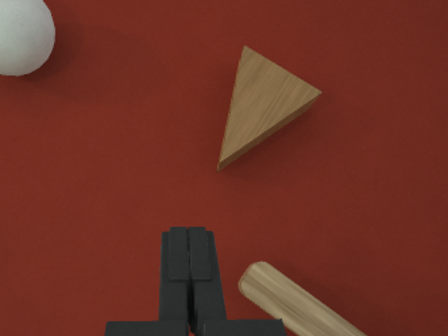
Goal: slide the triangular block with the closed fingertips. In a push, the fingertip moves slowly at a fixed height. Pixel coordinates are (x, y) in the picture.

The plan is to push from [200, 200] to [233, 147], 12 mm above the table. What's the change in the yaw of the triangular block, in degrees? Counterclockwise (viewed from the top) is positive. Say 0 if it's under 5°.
0

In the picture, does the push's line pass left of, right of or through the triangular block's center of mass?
Through it

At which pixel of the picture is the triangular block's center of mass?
[258, 107]

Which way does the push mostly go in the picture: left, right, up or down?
up
